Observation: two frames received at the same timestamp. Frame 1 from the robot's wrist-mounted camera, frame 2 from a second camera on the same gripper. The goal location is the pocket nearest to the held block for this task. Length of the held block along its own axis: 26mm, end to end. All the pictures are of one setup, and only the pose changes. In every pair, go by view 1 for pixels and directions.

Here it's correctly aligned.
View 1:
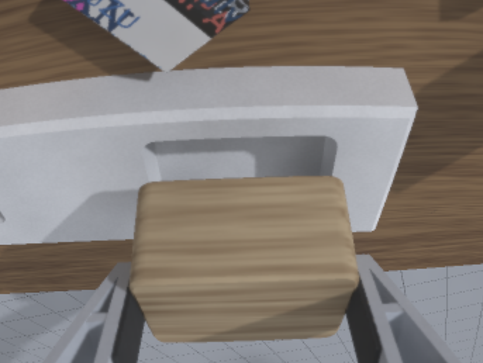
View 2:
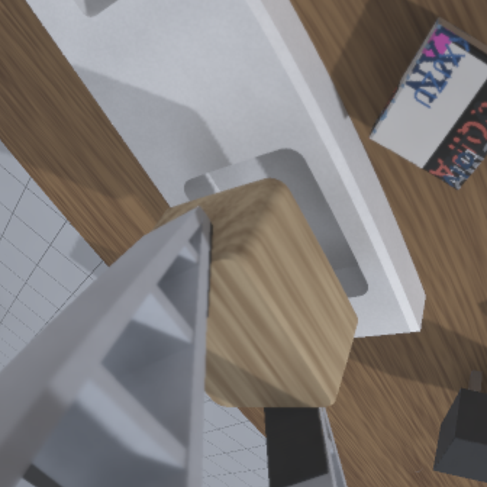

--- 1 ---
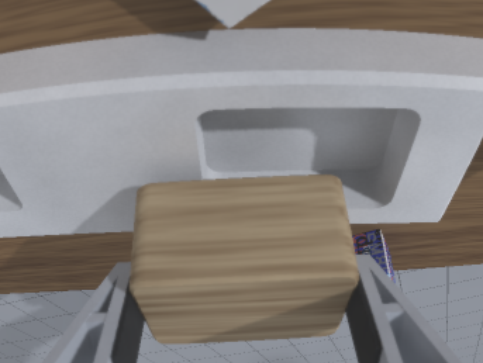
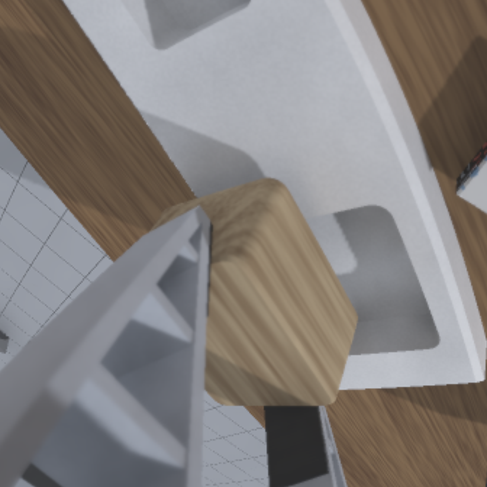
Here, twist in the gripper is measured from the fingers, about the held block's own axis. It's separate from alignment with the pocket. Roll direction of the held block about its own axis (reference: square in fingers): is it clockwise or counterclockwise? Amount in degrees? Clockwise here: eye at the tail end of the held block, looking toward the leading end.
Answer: 0°
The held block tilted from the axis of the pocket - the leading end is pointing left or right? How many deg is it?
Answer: 1° left
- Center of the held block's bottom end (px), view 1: [240, 219]
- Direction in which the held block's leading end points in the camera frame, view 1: [-0.04, -0.87, 0.50]

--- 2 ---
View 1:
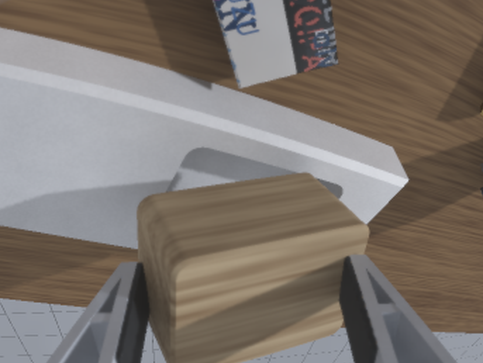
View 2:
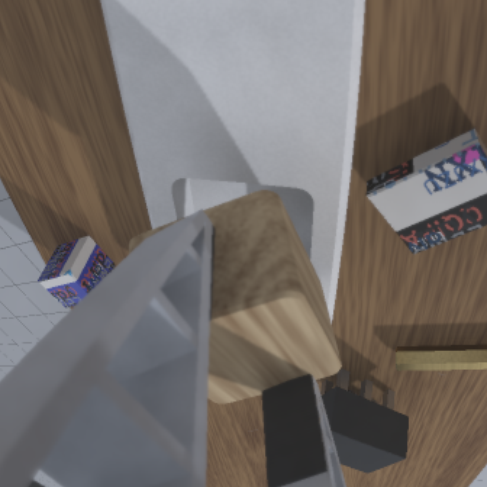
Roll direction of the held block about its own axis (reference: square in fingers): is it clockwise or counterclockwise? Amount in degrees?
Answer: 8° clockwise
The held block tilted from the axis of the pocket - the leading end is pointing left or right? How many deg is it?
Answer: 18° left
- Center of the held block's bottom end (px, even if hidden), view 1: [226, 240]
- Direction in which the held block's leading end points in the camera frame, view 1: [-0.41, -0.58, 0.70]

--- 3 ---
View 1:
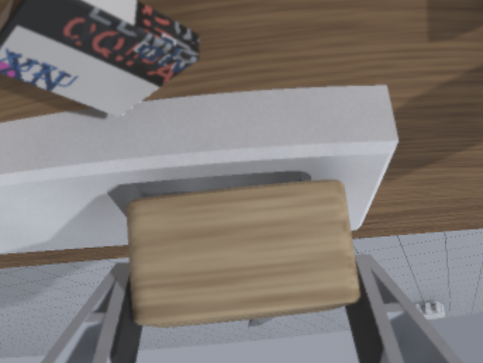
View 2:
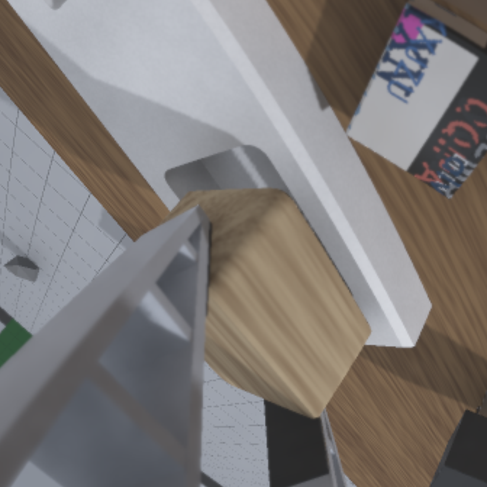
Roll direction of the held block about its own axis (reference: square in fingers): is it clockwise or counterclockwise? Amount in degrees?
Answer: 0°
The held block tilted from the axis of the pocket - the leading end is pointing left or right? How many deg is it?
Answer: 4° left
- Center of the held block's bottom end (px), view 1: [235, 208]
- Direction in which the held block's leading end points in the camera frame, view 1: [-0.10, -0.98, 0.16]

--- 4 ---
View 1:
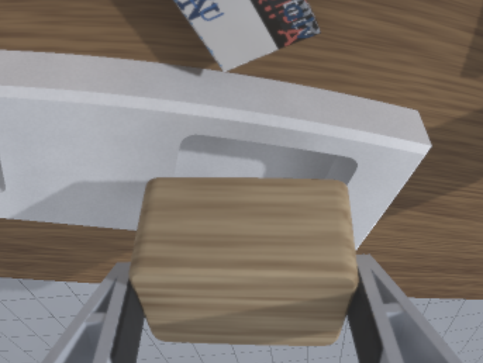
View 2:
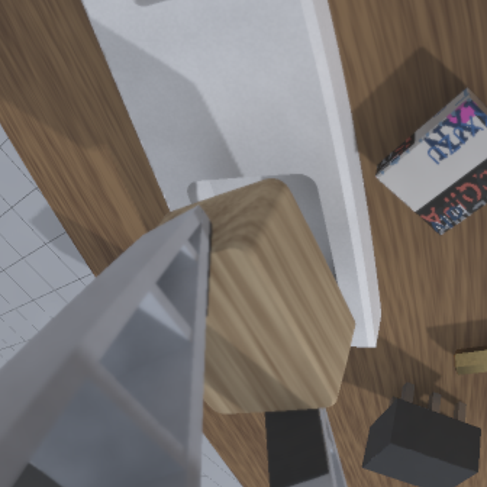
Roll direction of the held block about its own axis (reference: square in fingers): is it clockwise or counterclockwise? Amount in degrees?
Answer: 0°
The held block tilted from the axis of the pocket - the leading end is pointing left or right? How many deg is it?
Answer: 4° right
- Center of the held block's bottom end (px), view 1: [247, 222]
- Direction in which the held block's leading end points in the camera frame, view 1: [0.05, -0.83, 0.55]

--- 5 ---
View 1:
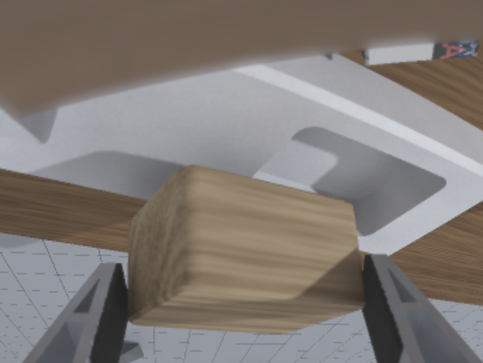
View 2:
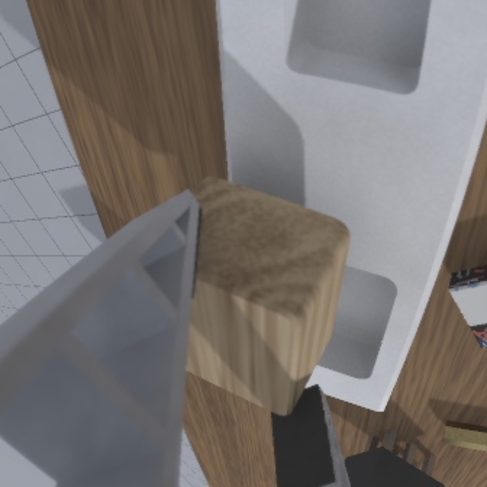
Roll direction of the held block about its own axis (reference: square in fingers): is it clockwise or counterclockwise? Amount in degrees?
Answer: 32° clockwise
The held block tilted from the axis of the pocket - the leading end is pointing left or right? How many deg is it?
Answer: 0°
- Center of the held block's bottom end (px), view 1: [239, 212]
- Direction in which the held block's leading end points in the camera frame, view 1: [-0.05, -0.94, 0.33]
